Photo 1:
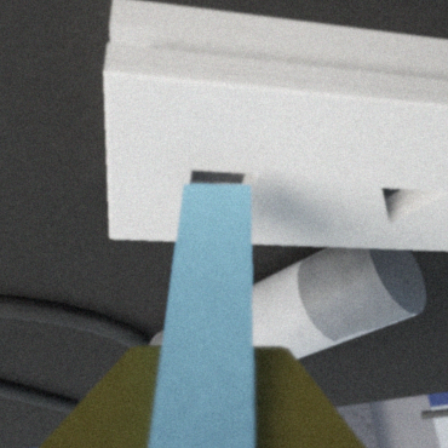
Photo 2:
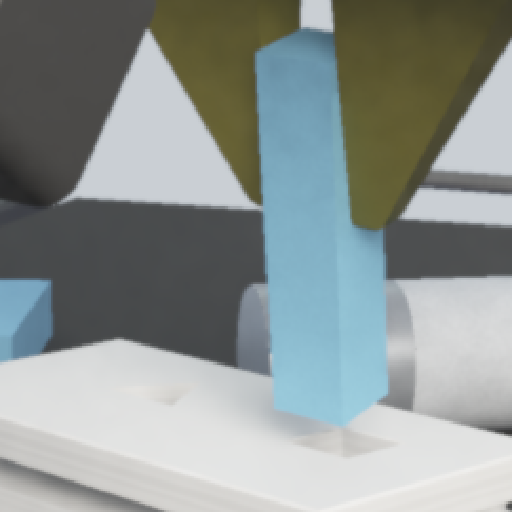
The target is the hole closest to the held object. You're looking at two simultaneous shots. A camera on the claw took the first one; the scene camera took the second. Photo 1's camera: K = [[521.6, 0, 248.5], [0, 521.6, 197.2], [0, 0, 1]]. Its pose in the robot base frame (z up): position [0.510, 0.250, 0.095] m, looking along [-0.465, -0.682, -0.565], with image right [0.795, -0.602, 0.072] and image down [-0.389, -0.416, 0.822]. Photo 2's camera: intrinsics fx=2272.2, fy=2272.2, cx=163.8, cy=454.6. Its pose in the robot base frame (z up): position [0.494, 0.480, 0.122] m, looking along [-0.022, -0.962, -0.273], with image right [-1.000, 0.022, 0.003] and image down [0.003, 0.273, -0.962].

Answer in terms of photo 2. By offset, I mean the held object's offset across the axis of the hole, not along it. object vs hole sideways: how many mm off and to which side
2.0 mm, left
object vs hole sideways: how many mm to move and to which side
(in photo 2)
2.0 mm, right
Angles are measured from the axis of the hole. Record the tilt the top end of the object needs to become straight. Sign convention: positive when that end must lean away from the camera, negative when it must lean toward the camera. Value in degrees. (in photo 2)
12°
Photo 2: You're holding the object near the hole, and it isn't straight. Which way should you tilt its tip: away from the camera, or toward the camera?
toward
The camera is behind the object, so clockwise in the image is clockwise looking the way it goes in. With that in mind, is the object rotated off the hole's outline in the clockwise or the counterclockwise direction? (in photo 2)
It's rotated off in the counterclockwise direction.
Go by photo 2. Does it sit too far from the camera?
No.
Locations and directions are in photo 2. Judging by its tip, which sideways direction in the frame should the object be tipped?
Left
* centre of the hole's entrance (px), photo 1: [219, 191]
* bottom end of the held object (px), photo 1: [218, 208]
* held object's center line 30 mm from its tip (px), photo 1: [208, 380]
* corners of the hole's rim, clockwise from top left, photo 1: [192, 170], [256, 174], [244, 209], [185, 206]
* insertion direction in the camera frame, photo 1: [-0.07, -0.82, 0.57]
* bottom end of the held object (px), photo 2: [331, 401]
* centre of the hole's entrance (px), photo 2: [345, 441]
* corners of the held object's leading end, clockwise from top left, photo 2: [274, 408], [319, 376], [387, 393], [343, 426]
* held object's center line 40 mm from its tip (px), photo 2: [319, 107]
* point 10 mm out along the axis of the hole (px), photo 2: [346, 368]
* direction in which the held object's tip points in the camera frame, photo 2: [0.07, 0.88, 0.47]
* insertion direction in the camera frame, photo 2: [0.00, 0.96, 0.27]
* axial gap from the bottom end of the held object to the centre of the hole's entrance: 6.5 mm
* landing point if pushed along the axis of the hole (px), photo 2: [329, 449]
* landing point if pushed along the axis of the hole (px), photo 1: [216, 176]
